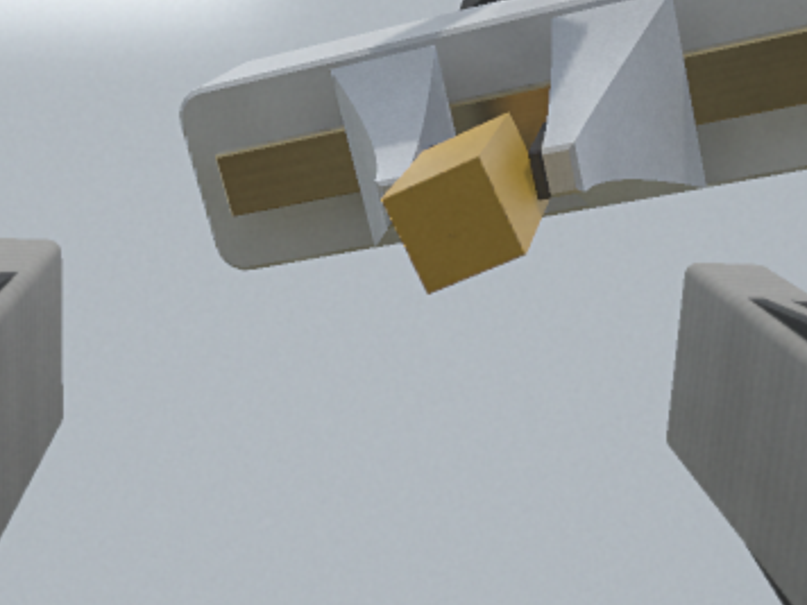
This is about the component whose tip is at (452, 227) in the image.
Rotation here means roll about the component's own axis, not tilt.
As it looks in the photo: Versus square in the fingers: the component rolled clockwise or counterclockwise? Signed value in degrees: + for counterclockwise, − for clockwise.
12.8
